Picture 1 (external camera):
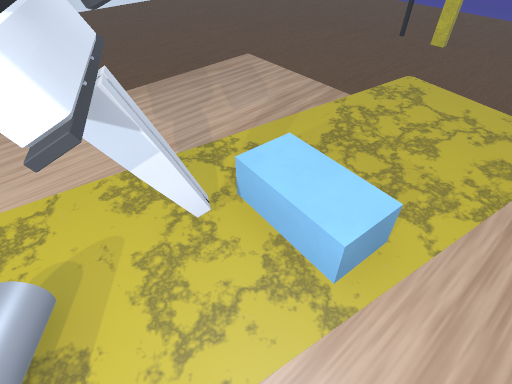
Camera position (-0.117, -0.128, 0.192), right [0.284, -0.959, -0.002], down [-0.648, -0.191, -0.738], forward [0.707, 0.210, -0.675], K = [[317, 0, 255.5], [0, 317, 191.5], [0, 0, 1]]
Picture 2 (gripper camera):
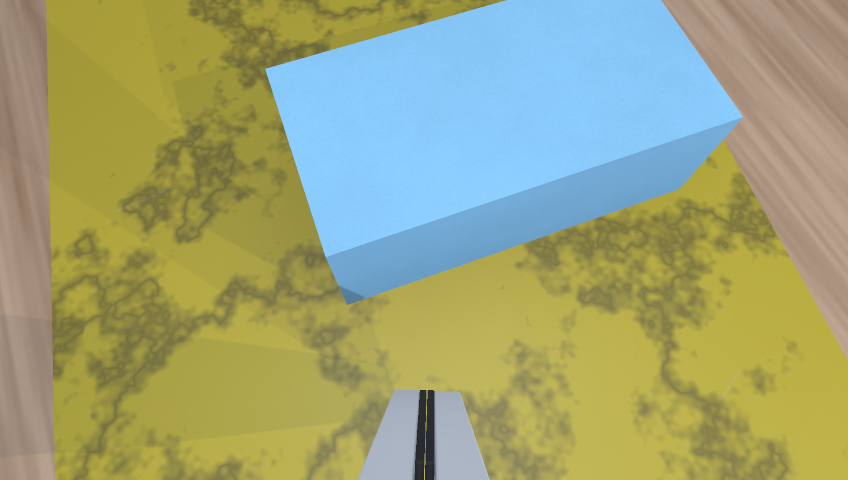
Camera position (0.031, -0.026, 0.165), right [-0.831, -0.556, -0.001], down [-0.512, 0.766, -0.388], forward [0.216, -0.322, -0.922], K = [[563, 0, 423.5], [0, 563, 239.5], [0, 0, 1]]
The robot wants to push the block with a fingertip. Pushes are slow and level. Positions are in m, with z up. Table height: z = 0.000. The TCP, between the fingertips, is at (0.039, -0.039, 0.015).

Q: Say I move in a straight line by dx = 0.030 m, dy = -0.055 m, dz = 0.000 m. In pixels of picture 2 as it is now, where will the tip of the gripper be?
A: (444, 193)

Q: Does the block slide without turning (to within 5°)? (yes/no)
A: no
